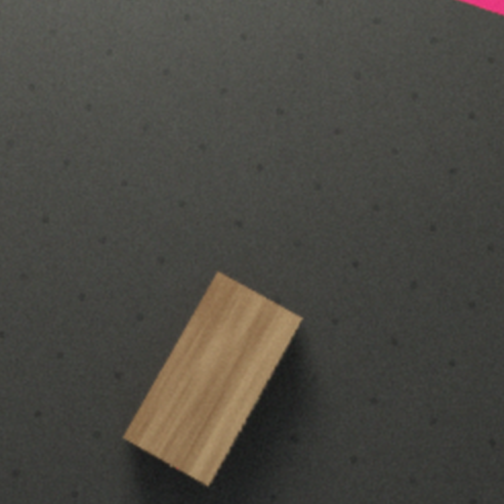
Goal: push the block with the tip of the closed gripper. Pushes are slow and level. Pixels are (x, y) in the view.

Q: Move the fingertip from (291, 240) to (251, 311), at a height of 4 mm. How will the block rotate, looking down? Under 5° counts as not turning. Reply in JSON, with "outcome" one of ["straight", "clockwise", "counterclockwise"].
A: {"outcome": "straight"}

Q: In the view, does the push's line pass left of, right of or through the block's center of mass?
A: Through it

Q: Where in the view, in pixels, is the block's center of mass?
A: (213, 380)

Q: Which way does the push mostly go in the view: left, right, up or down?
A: down
